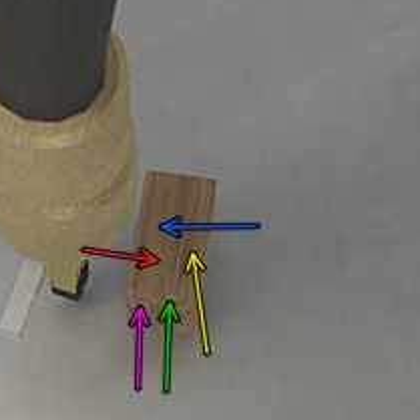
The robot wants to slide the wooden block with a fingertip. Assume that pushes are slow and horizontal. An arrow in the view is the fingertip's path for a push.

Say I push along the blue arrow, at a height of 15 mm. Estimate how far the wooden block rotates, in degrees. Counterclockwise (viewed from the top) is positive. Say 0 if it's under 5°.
41
